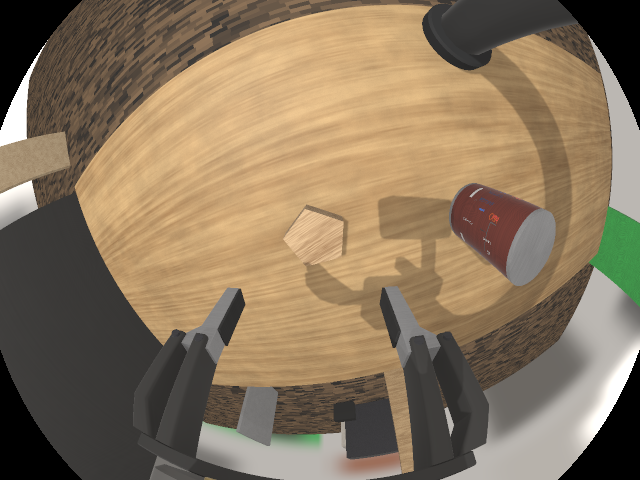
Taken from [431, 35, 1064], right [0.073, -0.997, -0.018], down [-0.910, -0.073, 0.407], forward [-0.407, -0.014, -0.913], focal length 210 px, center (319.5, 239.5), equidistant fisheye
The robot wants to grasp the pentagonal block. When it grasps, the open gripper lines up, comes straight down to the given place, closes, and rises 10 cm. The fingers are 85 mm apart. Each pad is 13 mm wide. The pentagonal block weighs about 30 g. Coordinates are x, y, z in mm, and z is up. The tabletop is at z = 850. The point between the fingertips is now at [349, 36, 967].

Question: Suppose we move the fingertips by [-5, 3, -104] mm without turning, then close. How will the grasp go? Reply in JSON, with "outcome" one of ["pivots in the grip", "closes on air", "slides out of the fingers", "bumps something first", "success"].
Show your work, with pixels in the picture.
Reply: Open fingertips: [273, 237] and [353, 236]
Their height above the table: 13 mm
Way in: clear.
The fingers overlap it by 5 mm from their tips.
Width at the pads: 61 mm
Once gripped, the pads press on it head-on.
Weight: about 30 g
Center of mass: [316, 236], 2 mm horizontally from the middle of where it's gripped
The pads can hold that.
Answer: {"outcome": "success"}

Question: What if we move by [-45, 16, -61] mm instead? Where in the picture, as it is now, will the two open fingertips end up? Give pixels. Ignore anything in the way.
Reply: [252, 291] and [339, 291]

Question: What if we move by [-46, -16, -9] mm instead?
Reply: [274, 335] and [383, 333]
